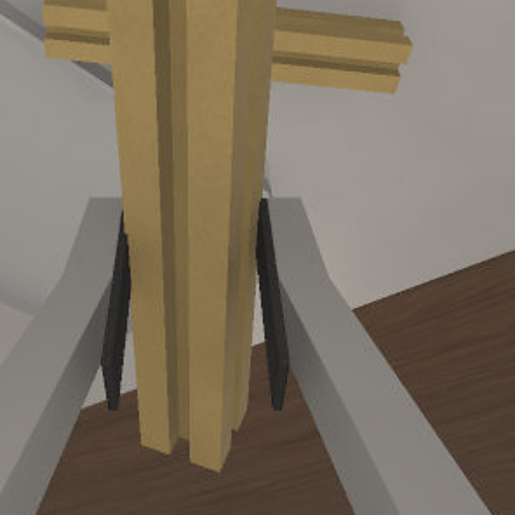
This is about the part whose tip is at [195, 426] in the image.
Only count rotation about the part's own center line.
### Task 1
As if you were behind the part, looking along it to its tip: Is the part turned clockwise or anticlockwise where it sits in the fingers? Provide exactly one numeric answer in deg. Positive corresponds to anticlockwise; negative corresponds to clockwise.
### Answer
-22

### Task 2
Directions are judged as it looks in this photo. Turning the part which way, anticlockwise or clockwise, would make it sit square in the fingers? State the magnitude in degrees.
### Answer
Anticlockwise, 22°

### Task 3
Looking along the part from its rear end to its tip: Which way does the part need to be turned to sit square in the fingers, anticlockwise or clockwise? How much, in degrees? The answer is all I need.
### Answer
Anticlockwise, 22°

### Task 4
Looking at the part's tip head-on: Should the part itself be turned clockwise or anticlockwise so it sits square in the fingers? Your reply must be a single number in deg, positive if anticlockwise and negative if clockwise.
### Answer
-22
